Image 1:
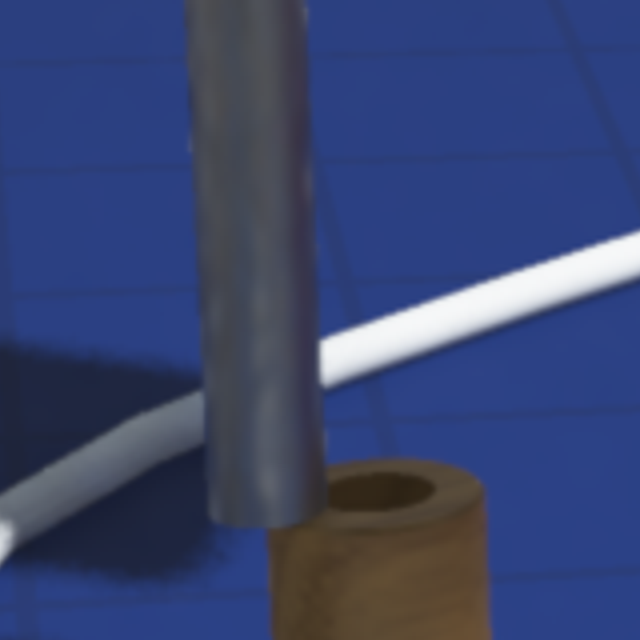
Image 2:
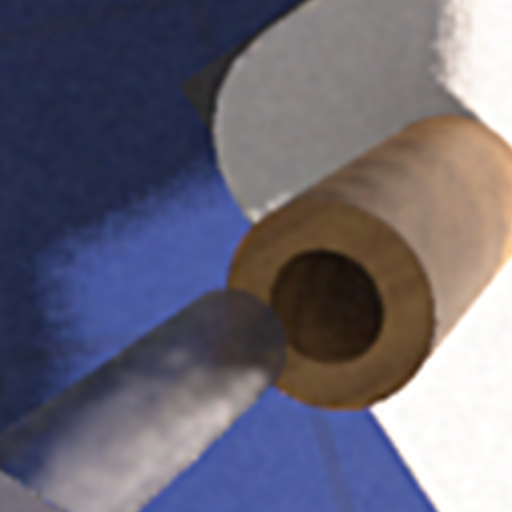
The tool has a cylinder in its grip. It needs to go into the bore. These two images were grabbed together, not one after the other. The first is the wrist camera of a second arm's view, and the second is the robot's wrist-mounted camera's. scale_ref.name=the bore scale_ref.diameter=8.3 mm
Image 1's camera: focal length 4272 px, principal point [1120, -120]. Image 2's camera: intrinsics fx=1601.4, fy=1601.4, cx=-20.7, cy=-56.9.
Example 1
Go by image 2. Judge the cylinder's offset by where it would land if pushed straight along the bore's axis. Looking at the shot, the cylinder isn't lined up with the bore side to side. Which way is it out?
Left
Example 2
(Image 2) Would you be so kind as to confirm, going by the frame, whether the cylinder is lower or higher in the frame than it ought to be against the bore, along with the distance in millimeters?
Lower, 3.5 mm
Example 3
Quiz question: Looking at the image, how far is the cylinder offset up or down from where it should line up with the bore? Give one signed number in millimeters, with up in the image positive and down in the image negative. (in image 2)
-3.5 mm
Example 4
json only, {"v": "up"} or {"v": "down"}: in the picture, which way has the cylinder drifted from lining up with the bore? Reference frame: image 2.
{"v": "down"}
